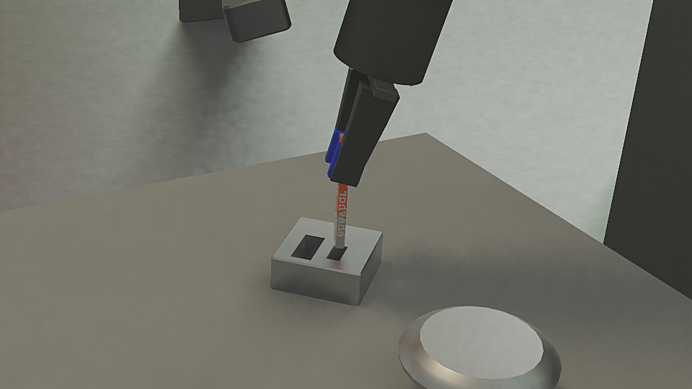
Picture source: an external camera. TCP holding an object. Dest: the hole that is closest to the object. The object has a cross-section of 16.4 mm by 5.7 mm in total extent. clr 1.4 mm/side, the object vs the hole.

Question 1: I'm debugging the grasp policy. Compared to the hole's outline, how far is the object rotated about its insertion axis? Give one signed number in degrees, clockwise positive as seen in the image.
-21°

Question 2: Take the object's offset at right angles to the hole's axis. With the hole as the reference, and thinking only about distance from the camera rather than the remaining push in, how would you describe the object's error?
Further from the camera than the target

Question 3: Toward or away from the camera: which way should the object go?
Toward the camera

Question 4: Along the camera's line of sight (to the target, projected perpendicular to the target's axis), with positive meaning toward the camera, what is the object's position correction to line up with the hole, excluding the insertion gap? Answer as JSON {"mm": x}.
{"mm": 3.9}
